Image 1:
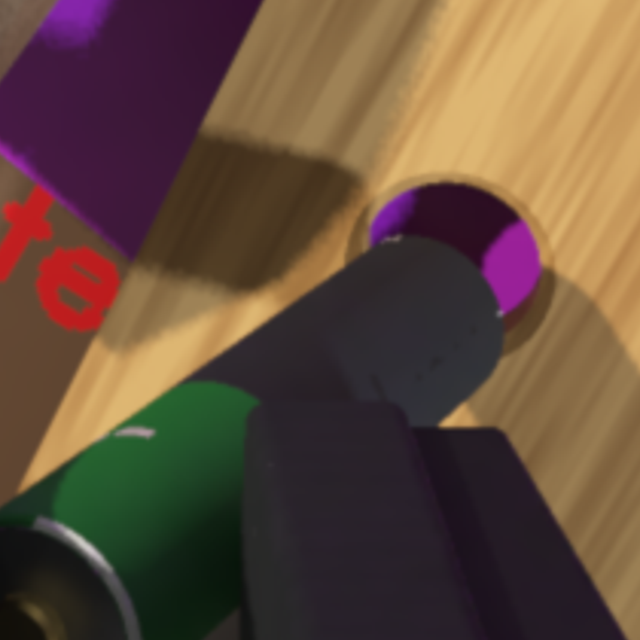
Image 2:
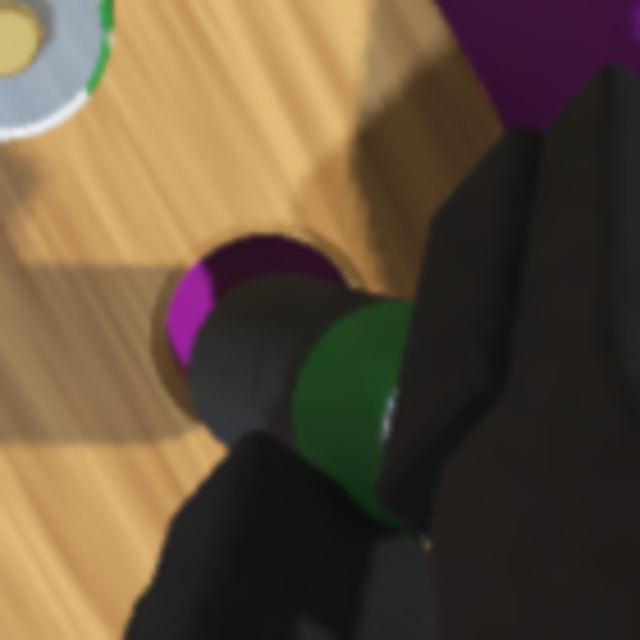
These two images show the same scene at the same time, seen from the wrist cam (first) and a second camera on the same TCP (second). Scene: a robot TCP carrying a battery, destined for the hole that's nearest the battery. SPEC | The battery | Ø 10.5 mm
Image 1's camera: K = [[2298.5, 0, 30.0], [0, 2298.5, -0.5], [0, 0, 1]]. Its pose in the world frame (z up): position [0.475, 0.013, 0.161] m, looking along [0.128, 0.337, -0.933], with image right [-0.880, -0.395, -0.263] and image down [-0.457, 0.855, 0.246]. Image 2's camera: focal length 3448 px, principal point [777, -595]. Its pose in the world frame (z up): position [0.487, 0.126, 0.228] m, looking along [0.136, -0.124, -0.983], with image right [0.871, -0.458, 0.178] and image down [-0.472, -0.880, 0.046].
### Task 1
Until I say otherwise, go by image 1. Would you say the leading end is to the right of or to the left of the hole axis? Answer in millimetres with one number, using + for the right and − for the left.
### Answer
-0.7
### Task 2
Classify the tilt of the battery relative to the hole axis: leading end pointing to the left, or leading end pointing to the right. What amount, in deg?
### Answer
right, 17 degrees
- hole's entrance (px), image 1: [449, 271]
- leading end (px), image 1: [423, 317]
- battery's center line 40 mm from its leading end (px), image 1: [81, 591]
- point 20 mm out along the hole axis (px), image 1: [415, 399]
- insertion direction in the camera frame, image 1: [0.26, -0.25, 0.93]
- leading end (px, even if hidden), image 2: [276, 367]
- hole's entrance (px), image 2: [262, 330]
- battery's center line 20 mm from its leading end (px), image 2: [363, 396]
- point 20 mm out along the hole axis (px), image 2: [274, 445]
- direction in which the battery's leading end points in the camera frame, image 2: [-0.36, 0.18, 0.92]
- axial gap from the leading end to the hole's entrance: 8.4 mm
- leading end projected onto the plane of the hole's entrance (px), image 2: [271, 322]
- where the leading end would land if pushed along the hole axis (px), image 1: [437, 268]
